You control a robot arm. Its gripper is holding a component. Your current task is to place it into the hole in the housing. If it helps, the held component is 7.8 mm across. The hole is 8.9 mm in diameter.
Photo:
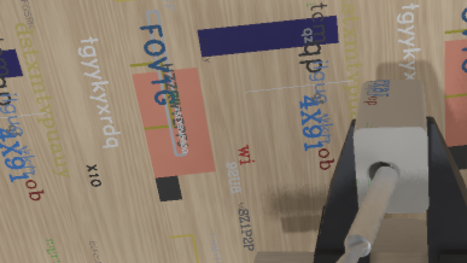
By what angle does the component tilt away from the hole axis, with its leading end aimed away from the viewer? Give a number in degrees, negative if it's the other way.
-1
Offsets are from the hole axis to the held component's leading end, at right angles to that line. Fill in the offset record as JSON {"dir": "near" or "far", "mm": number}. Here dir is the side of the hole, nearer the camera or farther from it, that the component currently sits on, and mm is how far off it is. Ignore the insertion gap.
{"dir": "near", "mm": 2.2}
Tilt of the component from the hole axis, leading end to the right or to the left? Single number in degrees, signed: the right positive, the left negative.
11
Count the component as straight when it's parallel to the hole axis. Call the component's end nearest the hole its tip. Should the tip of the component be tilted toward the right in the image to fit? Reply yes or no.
no
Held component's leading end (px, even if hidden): (387, 175)
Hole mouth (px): (380, 173)
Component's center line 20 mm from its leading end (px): (374, 206)
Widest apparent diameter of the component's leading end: 18 px
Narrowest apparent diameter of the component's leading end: 15 px
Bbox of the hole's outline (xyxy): [368, 162, 393, 184]
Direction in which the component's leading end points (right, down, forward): [0.31, -0.41, 0.85]
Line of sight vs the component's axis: 32 deg
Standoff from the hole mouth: 4.3 mm
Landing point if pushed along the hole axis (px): (387, 168)
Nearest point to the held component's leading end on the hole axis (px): (380, 180)
